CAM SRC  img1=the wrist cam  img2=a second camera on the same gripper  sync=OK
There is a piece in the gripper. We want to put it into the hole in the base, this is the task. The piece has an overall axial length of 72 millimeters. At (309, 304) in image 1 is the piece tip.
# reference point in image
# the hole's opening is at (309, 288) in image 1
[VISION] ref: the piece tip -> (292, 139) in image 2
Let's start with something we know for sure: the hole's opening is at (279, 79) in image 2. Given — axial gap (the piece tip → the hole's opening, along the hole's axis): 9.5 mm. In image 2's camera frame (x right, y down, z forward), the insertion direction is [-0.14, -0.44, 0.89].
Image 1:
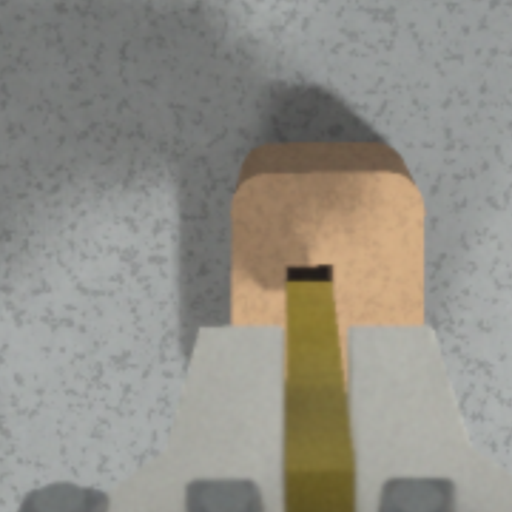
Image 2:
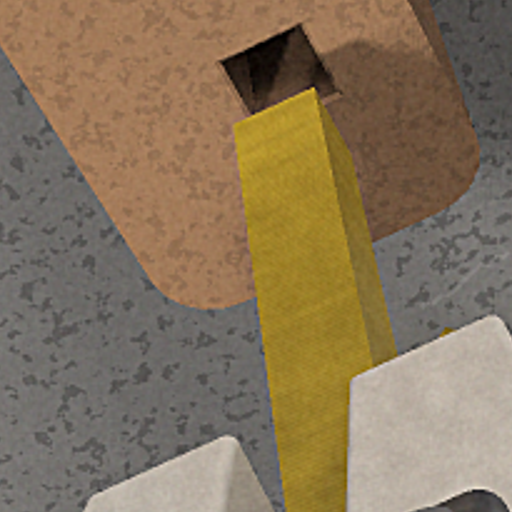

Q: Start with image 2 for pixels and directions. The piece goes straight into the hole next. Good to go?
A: Yes. It's lined up and straight, so slide it straight in.
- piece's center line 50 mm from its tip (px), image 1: (315, 423)
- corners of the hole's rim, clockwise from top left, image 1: (286, 266), (332, 265), (332, 310), (286, 310)
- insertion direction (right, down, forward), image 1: [0.00, -0.10, 0.99]
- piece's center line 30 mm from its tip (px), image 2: (337, 380)
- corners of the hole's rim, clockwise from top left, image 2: (220, 64), (300, 26), (338, 94), (259, 131)
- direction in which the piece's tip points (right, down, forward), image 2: [-0.14, -0.44, 0.89]
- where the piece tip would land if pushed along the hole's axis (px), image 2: (280, 79)
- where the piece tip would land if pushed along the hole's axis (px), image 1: (309, 287)
